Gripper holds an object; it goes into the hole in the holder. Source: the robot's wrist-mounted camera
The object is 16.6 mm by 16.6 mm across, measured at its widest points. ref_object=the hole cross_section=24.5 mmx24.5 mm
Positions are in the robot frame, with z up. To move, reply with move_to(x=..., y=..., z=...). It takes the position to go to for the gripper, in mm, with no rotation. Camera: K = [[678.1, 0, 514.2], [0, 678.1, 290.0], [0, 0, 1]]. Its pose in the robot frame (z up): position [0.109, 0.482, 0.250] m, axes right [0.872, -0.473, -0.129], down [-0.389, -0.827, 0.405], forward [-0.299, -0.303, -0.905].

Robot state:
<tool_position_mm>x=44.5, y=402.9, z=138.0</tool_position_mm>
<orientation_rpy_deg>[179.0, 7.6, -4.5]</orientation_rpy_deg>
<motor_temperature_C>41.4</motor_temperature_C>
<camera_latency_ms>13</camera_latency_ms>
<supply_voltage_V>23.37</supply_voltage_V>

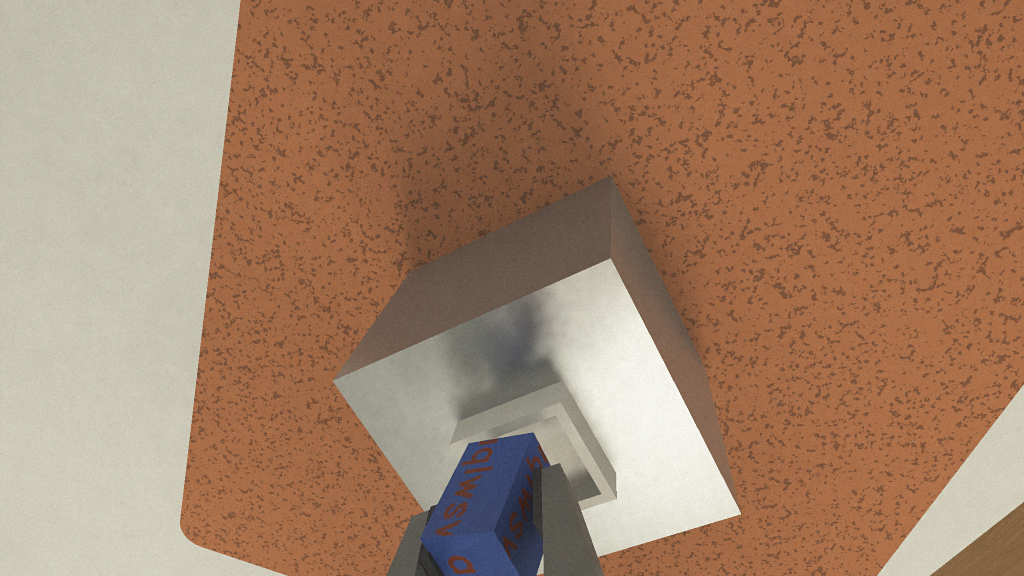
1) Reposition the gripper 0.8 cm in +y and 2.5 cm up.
move_to(x=44.5, y=410.9, z=163.0)
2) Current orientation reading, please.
[179.0, 7.6, -4.5]
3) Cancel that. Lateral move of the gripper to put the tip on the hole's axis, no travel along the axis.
move_to(x=43.2, y=394.1, z=138.0)
